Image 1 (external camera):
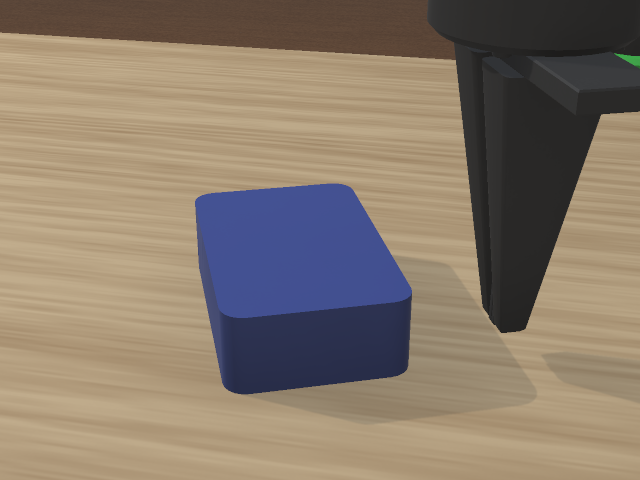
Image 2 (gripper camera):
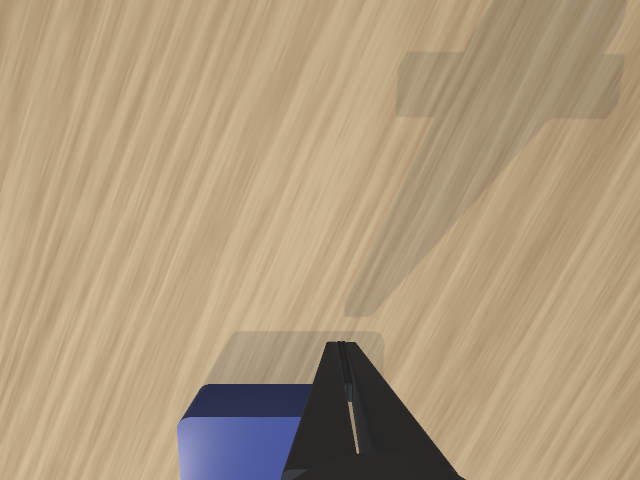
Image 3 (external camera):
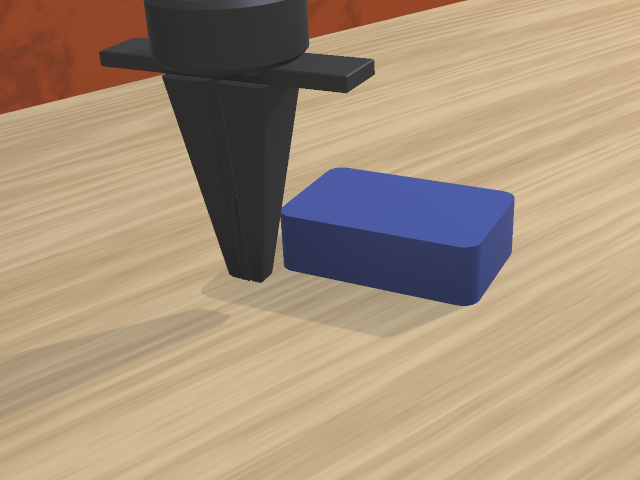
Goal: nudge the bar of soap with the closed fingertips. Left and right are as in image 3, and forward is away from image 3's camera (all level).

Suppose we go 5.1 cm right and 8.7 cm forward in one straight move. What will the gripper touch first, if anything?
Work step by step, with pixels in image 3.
Path of the gripper's tip: [250, 276] to [367, 185]
Height above the table: 1.2 cm to 1.2 cm
After 2.5 cm, a finger hits the bar of soap at [291, 216].
Answer: The bar of soap
